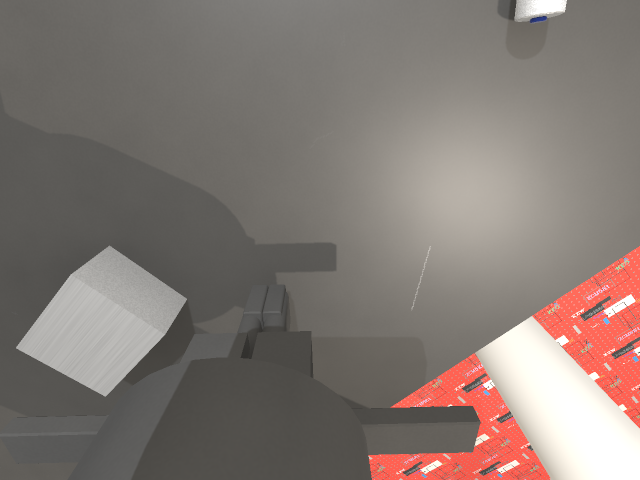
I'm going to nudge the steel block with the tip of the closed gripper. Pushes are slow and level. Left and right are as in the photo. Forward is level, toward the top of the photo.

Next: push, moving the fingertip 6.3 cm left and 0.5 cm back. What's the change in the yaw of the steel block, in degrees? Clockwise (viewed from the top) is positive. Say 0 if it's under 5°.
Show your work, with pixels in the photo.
The push goes from [270, 306] to [135, 316].
In the photo, it goes mostly left.
The center of mass is at [107, 321]. Projected to the push's height, it's at [110, 318].
The push's line passes through the center of mass.
Pushing left, through the center of mass, slides it with almost no turn.
Answer: 0

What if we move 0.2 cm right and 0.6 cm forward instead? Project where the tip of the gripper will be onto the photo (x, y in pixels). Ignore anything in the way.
[273, 295]

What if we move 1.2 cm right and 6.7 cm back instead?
[300, 409]

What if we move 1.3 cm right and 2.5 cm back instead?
[300, 349]
